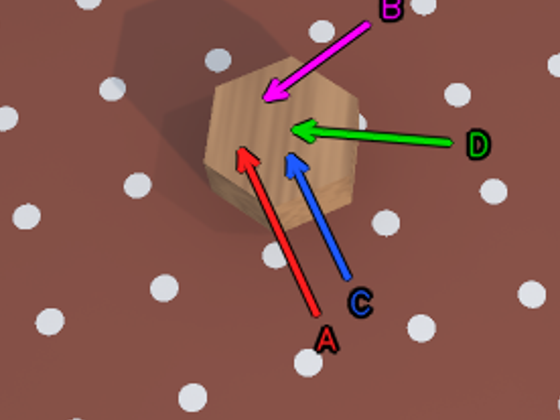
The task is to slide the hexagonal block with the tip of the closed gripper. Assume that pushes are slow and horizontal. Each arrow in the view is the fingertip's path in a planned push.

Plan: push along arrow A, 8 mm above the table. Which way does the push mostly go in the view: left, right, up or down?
up

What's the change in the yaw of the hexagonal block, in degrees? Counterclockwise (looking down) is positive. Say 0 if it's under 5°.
-27
